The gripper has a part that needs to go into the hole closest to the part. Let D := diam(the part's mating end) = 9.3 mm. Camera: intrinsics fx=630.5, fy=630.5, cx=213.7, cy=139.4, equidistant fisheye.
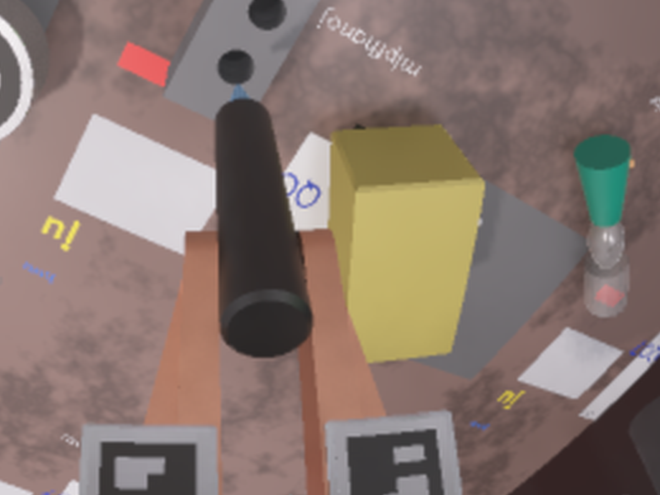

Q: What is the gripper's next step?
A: It's lined up and straight, so slide it straight in.
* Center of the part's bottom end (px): x=238, y=88
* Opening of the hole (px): x=235, y=67
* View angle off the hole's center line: 20°
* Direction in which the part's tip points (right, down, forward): [-0.01, -0.44, 0.90]
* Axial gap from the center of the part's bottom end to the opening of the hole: 16 mm
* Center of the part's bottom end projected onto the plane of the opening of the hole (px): x=235, y=67
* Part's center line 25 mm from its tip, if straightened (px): x=243, y=130
